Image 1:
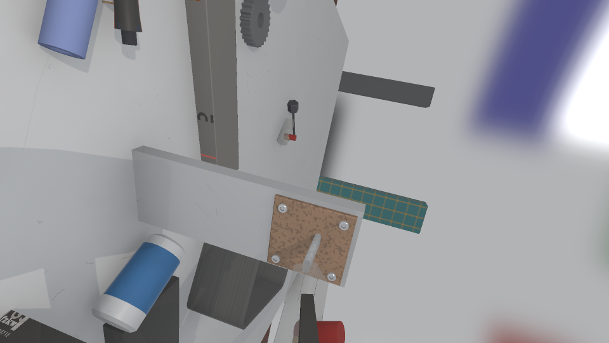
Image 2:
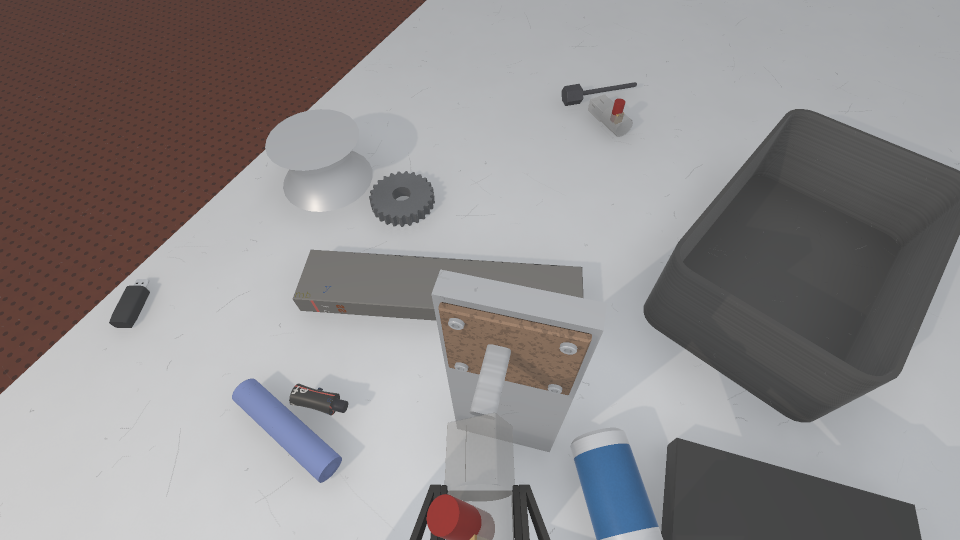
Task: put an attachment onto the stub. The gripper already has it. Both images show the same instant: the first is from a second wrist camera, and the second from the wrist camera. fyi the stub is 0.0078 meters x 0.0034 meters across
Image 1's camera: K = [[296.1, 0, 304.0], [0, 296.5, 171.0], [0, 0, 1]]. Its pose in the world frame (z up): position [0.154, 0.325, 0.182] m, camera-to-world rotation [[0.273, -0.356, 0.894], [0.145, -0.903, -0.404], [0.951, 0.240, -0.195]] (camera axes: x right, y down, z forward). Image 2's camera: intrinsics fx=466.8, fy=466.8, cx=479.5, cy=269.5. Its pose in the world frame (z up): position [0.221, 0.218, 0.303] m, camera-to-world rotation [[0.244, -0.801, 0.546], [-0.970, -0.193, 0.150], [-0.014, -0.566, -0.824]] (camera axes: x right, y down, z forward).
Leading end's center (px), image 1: (311, 273)
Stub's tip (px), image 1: (306, 266)
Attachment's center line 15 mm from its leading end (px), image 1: (304, 305)
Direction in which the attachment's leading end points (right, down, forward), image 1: [0.21, -0.59, 0.78]
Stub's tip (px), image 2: (482, 415)
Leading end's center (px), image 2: (480, 424)
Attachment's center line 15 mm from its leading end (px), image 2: (480, 480)
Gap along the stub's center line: 3.5 mm
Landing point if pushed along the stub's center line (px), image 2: (483, 411)
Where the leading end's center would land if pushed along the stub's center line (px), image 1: (313, 268)

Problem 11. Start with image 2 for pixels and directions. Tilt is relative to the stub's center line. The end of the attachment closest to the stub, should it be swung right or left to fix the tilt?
It should be swung right.

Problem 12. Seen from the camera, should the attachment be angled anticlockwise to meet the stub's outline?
No

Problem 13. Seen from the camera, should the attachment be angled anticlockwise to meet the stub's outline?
No

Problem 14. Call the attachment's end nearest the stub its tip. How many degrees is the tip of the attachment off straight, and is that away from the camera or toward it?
6.6°, away from the camera

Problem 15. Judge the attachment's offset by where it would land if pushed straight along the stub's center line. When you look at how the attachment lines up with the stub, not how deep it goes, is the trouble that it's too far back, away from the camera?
No

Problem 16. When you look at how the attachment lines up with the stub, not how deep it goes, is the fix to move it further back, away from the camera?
Yes

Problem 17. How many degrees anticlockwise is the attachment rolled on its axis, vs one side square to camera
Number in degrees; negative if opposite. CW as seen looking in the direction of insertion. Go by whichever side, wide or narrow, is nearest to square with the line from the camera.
28.4

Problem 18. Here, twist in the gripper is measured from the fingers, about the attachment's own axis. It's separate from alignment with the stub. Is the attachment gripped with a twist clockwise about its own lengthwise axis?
No

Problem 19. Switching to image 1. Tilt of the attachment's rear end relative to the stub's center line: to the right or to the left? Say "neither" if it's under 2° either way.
Right

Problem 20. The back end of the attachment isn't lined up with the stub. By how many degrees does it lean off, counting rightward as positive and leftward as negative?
+7.2°
